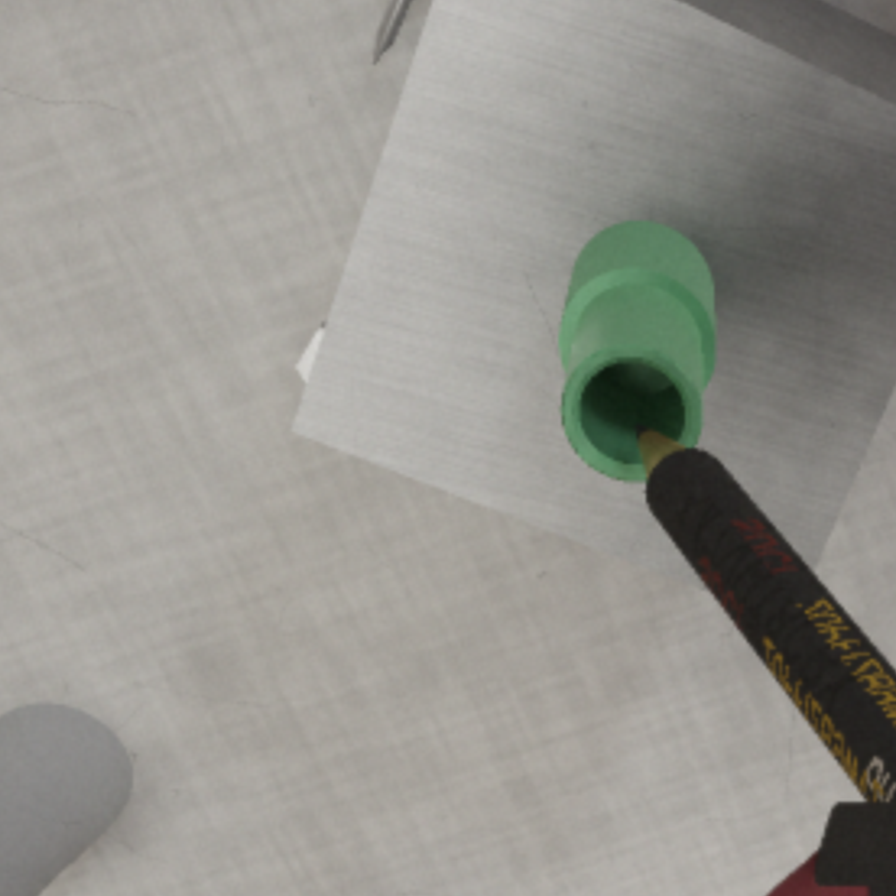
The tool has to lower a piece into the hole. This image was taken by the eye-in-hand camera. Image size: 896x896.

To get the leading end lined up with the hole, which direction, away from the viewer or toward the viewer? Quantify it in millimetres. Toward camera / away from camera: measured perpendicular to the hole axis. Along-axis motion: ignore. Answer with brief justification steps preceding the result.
Leading end at (638, 427), hole at (632, 415)
Gap along the axis ≈ 2.3 mm
Pushed straight in, it lands at (638, 422)
Its miss has a component of 6.2 px away from the viewer
Scale that way ≈ 7.88 px/mm
Offset = 6.2 / 7.88 = 0.8 mm
So: 0.8 mm toward
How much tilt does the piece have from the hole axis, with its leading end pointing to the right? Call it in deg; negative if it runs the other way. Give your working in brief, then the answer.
Leading end at (638, 427)
50 mm back along its center line: (772, 597)
If it were straight, that would be at (628, 560)
The difference has a component of 148.5 px to the right
At about 9.64 px/mm, that's 148.5 / 9.64 = 15.4 mm
Its rear end leans asin(15.4 / 50) = 18° that way, so its leading end points to the left
So: -18
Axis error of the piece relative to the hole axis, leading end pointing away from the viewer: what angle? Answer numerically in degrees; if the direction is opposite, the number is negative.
-4
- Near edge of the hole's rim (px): (636, 363)
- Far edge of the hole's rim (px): (628, 465)
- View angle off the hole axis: 16 degrees
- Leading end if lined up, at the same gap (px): (631, 420)
